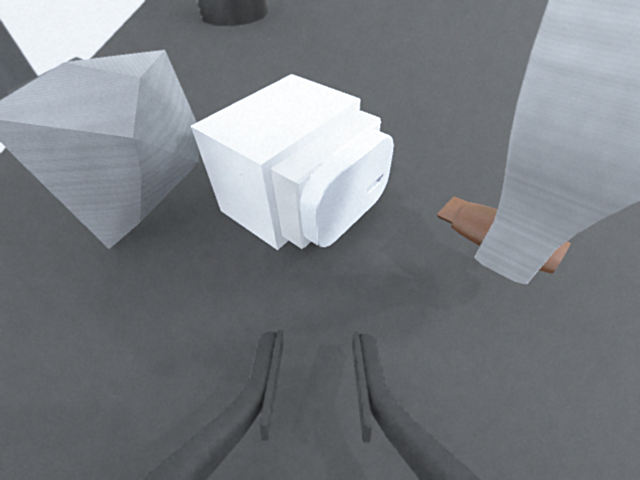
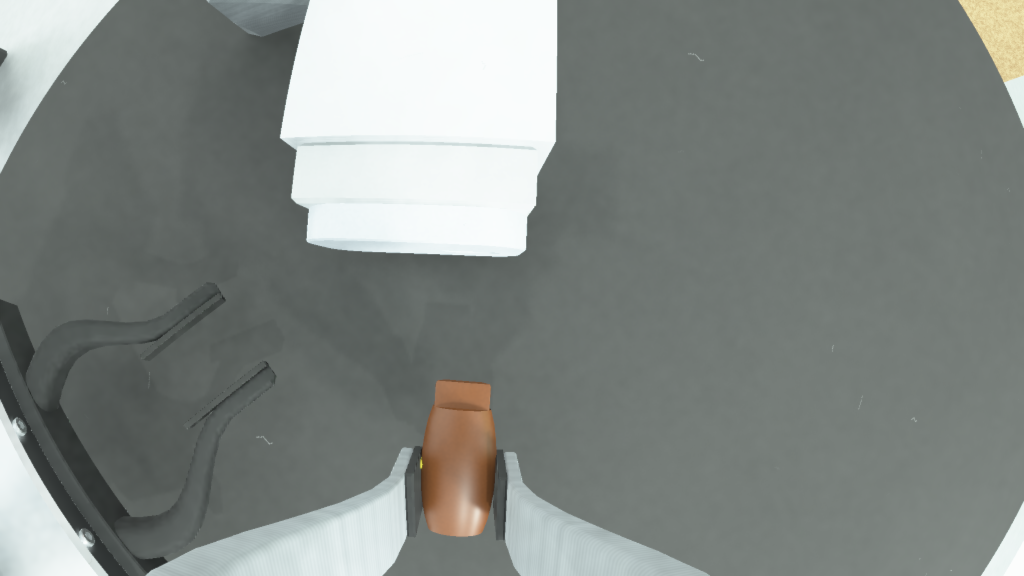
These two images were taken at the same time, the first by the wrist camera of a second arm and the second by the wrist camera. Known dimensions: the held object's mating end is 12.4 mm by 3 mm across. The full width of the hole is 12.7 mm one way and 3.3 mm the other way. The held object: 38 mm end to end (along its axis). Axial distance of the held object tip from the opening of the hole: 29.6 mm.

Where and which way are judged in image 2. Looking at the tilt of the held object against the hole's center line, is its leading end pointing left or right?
Right
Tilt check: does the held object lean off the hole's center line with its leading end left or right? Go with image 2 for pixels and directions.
Right
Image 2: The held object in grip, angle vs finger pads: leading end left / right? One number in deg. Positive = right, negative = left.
2
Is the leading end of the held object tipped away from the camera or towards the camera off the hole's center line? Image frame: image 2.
Away
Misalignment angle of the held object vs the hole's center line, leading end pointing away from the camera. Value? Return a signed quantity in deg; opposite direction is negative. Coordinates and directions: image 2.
4
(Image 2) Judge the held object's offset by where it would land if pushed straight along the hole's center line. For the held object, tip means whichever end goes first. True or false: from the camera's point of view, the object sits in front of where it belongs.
True
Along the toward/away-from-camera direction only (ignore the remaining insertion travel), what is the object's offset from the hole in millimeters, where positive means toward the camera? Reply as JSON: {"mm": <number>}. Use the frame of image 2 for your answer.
{"mm": 5}
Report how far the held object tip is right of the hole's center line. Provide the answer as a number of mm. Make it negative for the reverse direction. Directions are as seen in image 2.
-1
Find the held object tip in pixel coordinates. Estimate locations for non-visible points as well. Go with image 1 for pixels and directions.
(444, 208)
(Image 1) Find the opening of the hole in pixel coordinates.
(374, 184)
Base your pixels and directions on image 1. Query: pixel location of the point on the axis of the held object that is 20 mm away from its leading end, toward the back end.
(501, 232)
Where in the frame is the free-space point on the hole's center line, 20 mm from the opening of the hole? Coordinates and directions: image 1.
(418, 206)
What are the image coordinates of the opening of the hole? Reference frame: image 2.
(470, 252)
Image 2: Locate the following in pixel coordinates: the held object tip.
(463, 381)
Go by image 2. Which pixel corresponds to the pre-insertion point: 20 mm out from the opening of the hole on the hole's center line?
(467, 337)
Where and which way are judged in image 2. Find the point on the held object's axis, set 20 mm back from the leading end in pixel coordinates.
(458, 464)
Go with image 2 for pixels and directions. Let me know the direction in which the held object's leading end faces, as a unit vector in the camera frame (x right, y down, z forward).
[0.07, -0.99, 0.07]
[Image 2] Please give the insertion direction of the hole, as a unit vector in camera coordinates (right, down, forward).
[0.04, -1.00, -0.01]
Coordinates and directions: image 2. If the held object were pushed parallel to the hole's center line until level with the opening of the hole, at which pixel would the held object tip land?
(468, 250)
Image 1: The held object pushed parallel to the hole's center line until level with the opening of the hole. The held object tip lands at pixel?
(375, 175)
